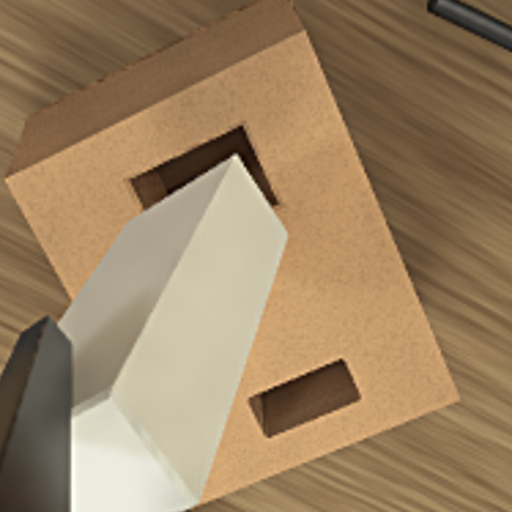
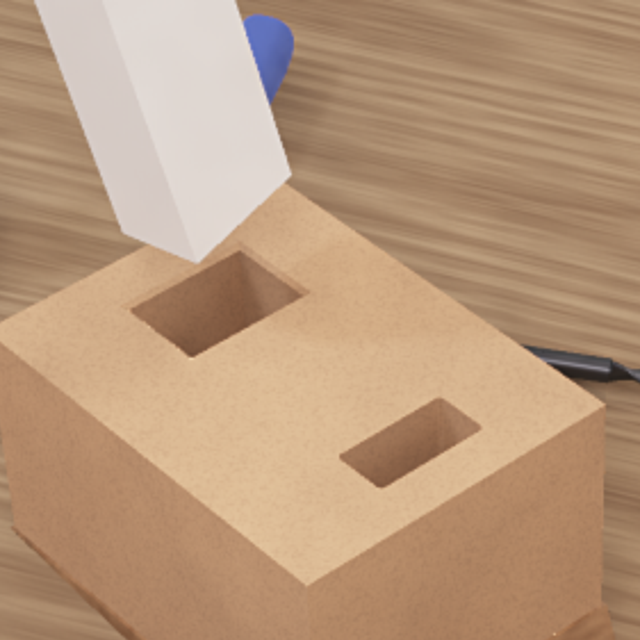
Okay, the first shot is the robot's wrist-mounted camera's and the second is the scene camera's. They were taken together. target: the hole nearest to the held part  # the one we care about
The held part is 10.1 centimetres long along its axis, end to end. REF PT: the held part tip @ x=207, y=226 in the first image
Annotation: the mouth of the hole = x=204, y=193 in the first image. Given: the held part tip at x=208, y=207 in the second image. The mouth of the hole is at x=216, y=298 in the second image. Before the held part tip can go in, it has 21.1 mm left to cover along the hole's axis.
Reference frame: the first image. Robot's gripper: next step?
Swing the held part's tail end 11.6 deg to the right, pivoting on its tip. Twist it 9.0 deg clockwise, as seen from its tail end. Then push it straight in.
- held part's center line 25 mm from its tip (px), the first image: x=184, y=272
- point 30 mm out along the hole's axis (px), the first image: x=209, y=242
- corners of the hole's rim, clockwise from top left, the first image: x=128, y=181, x=242, y=125, x=279, y=205, x=167, y=257
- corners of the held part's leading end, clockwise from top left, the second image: x=131, y=235, x=218, y=154, x=286, y=180, x=198, y=262
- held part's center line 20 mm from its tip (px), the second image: x=178, y=122
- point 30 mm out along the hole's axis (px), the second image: x=204, y=167
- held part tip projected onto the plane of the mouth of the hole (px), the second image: x=216, y=299
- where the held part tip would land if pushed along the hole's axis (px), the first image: x=204, y=193

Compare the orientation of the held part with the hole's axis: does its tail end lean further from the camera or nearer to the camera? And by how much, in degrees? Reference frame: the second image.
2.1 deg nearer
